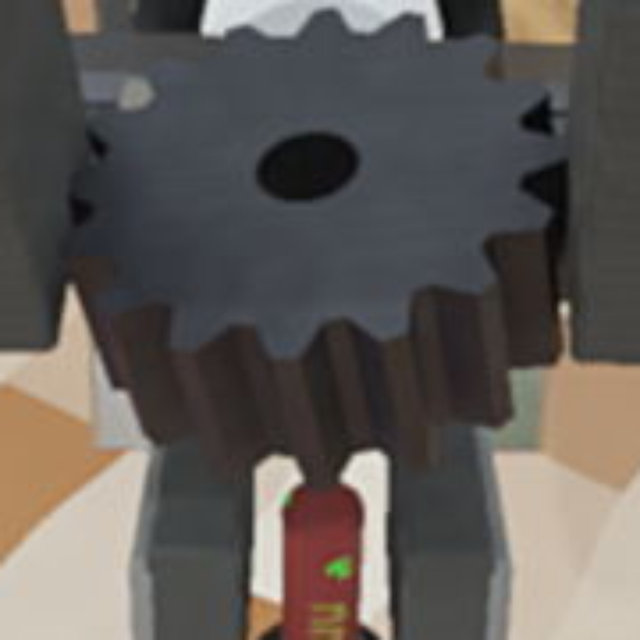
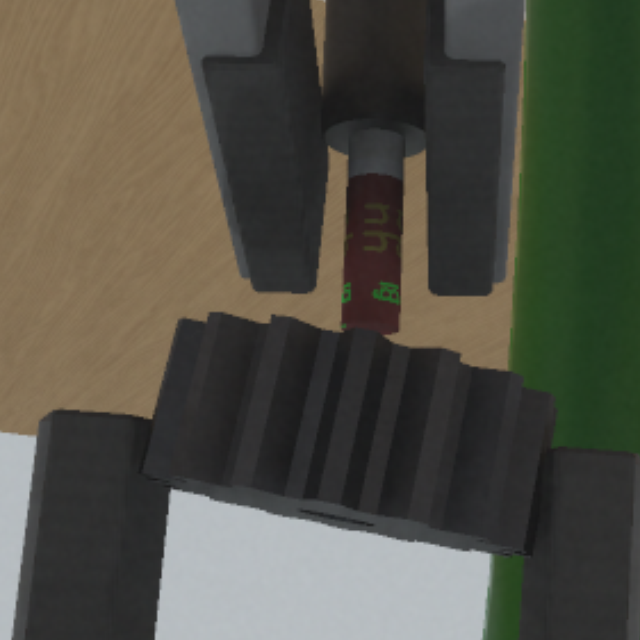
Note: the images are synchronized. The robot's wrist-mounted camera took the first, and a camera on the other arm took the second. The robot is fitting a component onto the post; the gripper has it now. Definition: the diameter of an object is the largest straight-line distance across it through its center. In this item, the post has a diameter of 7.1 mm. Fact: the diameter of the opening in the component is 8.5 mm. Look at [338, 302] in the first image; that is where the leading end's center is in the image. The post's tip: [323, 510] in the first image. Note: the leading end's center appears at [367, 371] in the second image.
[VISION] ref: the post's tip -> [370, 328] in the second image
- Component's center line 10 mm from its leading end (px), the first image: [319, 217]
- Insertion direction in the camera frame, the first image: [-0.05, 0.68, 0.73]
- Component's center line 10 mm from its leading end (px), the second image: [347, 464]
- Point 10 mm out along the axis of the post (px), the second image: [367, 410]
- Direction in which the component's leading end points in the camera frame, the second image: [0.19, -0.95, 0.25]
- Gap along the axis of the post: 8.5 mm
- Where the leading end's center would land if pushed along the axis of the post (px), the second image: [370, 294]
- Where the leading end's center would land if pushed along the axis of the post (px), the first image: [336, 369]
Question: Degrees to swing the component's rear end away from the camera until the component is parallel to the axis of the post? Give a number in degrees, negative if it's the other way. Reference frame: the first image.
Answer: 0
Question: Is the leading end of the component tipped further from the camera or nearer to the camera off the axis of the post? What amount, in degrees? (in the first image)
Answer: 0°
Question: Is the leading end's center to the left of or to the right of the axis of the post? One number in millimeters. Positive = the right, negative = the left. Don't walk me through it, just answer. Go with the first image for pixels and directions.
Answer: +0.9
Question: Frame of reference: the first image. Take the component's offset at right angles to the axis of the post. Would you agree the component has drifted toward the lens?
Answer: No
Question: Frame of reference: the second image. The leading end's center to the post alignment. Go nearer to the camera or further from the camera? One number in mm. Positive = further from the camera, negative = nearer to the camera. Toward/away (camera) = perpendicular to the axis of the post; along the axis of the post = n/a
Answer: +15.9
